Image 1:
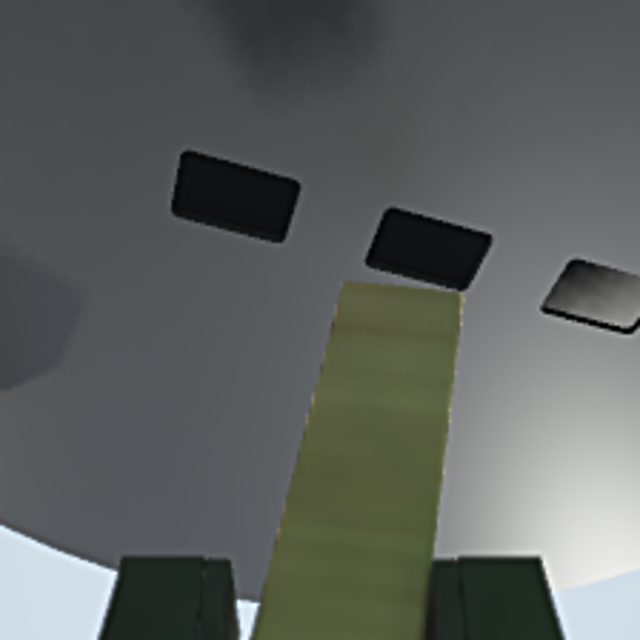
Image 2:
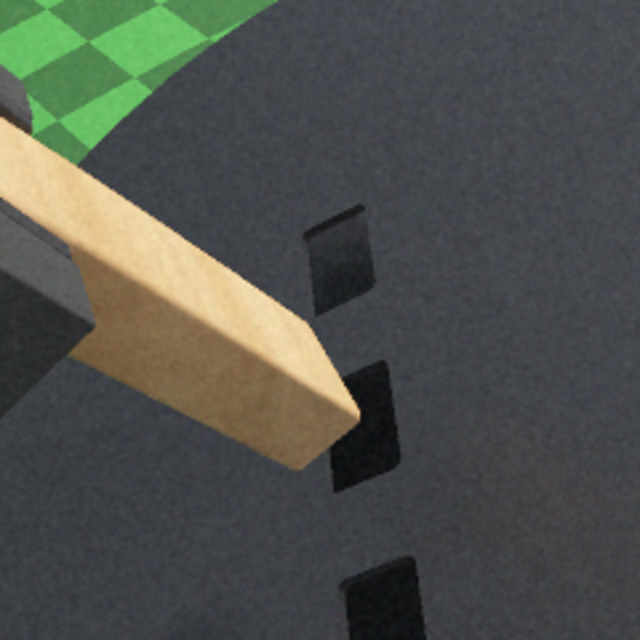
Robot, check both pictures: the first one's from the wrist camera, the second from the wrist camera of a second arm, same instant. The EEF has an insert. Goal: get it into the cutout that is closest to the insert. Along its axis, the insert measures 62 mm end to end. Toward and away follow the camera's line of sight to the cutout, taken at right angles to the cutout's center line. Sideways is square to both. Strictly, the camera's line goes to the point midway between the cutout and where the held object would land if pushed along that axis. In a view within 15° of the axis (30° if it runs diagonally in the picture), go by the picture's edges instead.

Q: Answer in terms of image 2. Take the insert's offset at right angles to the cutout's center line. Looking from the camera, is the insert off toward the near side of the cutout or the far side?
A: Near side
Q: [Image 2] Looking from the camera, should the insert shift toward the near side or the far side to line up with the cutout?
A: Far side
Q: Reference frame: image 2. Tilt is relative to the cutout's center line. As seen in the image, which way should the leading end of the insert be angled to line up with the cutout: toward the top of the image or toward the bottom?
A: bottom
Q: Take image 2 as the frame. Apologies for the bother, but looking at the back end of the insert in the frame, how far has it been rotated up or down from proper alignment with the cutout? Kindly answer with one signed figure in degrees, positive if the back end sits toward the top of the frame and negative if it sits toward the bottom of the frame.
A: -5°
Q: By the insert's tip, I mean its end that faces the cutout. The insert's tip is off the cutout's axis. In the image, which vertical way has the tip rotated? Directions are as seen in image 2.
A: Up
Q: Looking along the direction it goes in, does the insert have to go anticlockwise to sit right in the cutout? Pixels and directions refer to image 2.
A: No
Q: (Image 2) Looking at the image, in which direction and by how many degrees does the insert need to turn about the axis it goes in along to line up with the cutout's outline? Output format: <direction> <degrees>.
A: clockwise 17
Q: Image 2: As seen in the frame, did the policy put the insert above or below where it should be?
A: Below
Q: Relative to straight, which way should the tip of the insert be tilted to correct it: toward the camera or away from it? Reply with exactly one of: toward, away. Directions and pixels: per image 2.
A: toward
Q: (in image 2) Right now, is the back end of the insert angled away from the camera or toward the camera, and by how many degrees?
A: Toward the camera, 7 degrees
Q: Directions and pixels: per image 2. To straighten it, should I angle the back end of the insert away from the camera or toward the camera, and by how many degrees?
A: Away from the camera, 7 degrees
